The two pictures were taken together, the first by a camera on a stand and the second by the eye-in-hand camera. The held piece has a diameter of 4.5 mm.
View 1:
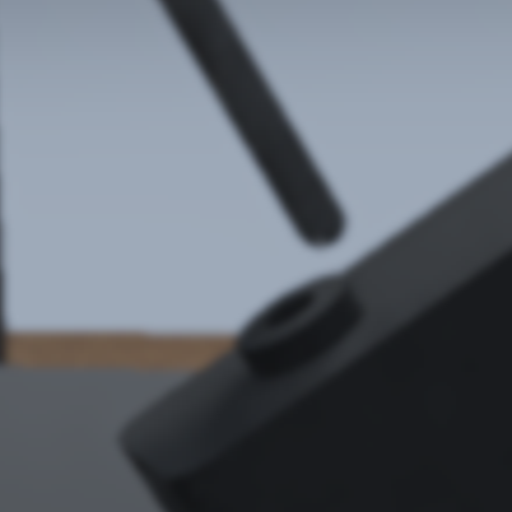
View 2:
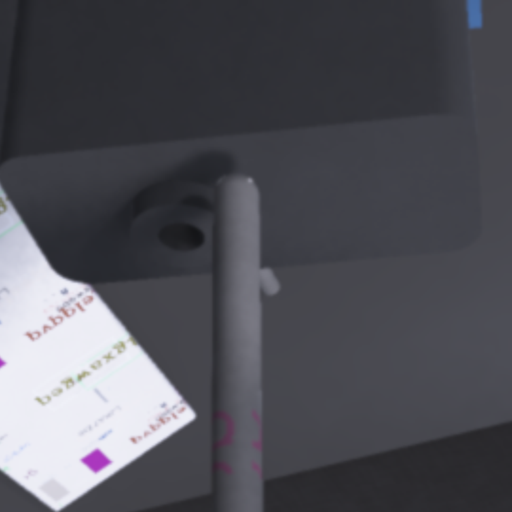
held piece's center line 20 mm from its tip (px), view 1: [217, 47]

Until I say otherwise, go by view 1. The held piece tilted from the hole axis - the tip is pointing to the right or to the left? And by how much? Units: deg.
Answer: left, 1.0°

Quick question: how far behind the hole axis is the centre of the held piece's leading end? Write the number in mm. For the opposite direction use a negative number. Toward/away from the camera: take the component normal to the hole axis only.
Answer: 10

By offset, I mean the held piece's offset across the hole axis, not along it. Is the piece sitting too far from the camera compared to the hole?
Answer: Yes
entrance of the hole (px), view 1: [290, 311]

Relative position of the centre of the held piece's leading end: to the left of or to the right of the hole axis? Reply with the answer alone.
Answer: right

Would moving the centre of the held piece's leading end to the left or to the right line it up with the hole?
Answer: left
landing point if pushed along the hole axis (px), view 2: [236, 177]
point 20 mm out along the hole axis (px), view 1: [165, 112]
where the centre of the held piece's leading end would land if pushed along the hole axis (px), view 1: [333, 245]
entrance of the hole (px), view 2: [181, 237]
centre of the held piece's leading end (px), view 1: [332, 243]
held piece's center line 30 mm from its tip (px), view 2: [236, 455]

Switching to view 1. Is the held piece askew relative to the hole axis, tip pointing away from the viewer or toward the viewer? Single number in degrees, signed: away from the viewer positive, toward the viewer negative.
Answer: 1.4

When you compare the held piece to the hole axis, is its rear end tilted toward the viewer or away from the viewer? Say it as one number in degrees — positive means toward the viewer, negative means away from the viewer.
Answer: 1.4
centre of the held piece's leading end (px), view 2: [236, 178]

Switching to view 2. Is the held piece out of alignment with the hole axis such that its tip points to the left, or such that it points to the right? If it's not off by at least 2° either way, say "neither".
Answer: neither
